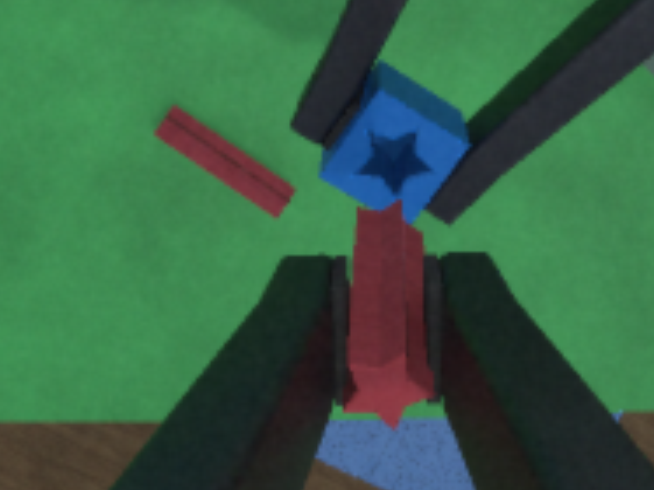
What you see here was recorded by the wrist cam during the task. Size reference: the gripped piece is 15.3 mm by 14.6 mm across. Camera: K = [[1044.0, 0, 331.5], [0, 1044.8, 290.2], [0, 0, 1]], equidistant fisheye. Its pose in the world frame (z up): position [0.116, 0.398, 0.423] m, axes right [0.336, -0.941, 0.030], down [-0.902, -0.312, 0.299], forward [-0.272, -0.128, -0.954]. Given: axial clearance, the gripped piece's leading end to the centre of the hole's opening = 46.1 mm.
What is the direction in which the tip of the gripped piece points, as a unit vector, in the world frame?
[0.20, -0.01, -0.98]
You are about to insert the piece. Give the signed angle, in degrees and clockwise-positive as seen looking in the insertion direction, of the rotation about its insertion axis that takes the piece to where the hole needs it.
+10°
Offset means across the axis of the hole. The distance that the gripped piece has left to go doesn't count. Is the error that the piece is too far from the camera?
No
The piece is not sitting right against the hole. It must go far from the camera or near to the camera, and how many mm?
Far from the camera, by 3 mm.
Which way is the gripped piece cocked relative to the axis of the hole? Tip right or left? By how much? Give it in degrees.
0°
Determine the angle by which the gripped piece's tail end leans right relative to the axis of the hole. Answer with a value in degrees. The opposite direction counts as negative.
0
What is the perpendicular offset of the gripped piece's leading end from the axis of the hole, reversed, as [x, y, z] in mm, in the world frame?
[-1.8, -3.3, -0.4]
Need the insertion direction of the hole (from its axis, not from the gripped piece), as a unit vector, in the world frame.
[0.21, 0.00, -0.98]
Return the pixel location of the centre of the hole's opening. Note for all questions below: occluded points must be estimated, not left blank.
(393, 162)
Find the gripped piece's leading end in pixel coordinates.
(385, 229)
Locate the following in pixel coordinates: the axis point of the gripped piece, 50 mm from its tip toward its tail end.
(385, 350)
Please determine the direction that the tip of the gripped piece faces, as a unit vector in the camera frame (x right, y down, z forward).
[0.05, -0.47, 0.88]
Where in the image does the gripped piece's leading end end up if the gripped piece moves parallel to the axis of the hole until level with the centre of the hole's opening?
(384, 151)
